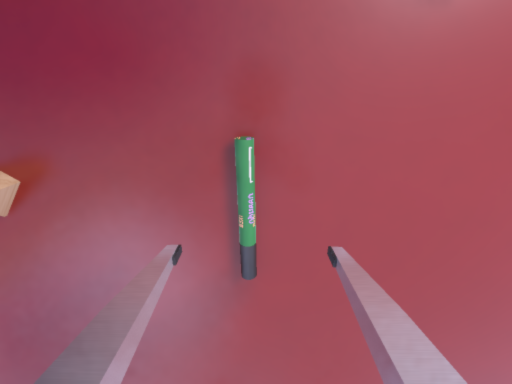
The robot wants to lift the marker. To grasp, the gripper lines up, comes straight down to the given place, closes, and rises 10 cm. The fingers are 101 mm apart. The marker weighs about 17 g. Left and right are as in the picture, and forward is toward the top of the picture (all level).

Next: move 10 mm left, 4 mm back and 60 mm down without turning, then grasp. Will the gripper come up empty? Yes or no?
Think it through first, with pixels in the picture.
Open fingertips: [190, 213] and [298, 214]
Their height above the table: 7 mm
Way in: clear.
The fingers overlap it by 9 mm from their tips.
Width at the pads: 15 mm
Once gripped, the pads press on it head-on.
Weight: about 17 g
Center of mass: [246, 214], 0 mm horizontally from the middle of where it's gripped
The pads can hold that.
Answer: No

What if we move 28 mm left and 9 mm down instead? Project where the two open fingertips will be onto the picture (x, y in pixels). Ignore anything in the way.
[147, 240] and [286, 242]

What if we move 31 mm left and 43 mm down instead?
[159, 218] and [277, 219]
